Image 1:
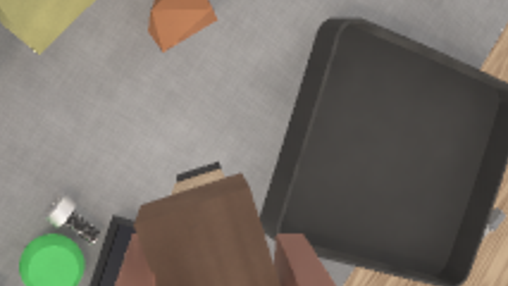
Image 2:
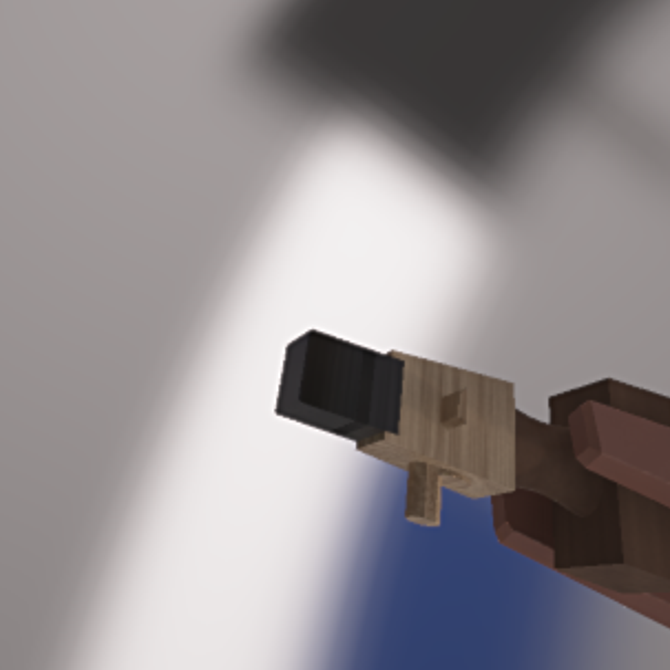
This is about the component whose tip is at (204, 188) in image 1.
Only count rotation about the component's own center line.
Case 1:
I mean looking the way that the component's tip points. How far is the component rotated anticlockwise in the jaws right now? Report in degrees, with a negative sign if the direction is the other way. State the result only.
18.5

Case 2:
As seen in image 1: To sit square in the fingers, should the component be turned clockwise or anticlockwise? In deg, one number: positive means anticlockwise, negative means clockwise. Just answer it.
-18.5
